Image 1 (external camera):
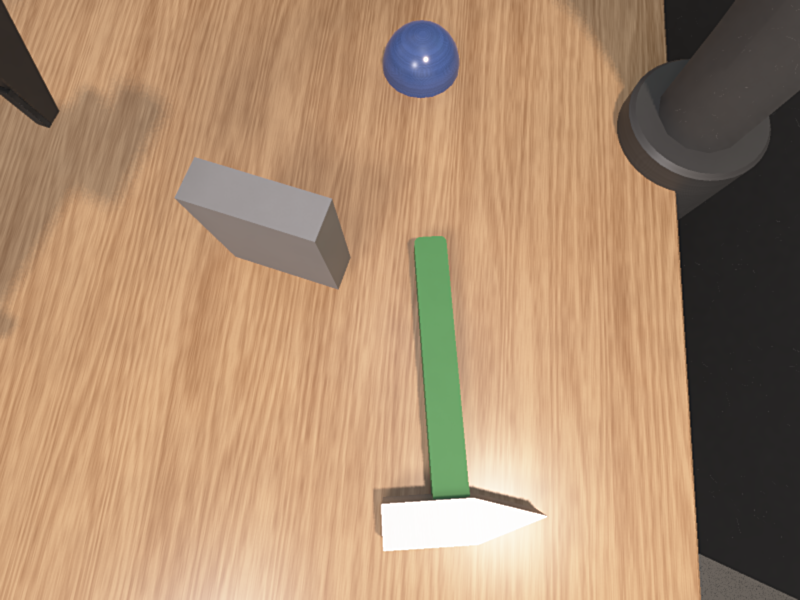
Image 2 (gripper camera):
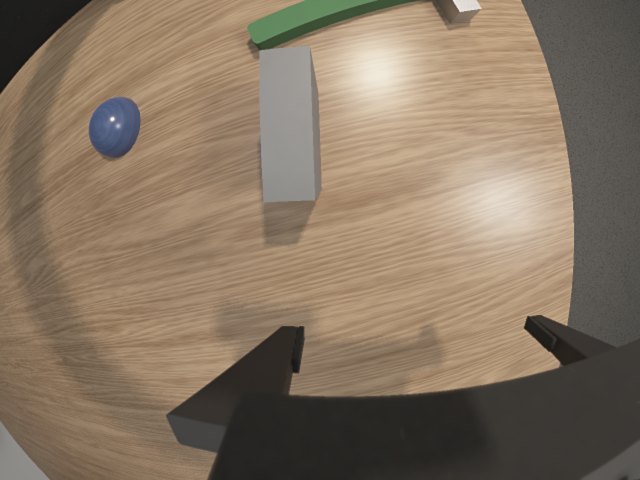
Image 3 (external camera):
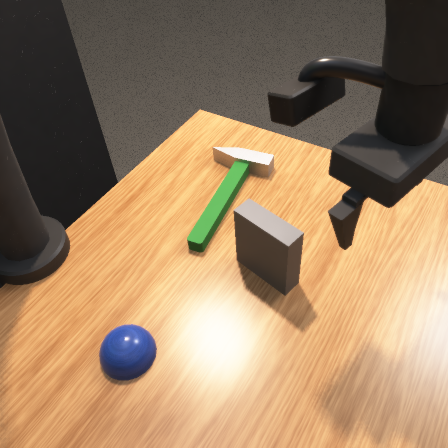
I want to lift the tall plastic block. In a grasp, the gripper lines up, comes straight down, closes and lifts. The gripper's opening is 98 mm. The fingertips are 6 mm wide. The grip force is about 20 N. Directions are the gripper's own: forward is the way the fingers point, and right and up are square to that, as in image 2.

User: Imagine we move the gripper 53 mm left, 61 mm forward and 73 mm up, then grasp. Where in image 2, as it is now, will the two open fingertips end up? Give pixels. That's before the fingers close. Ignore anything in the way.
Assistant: (220, 150) and (396, 149)

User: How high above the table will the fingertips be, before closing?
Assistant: 45 mm

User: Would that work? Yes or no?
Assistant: Yes

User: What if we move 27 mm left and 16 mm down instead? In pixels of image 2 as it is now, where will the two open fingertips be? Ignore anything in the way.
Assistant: (242, 360) and (467, 359)

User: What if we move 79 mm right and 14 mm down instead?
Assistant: (483, 353) and (607, 327)

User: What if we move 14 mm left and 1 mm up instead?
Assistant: (269, 329) and (501, 323)

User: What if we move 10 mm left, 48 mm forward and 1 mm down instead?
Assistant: (294, 286) and (464, 285)
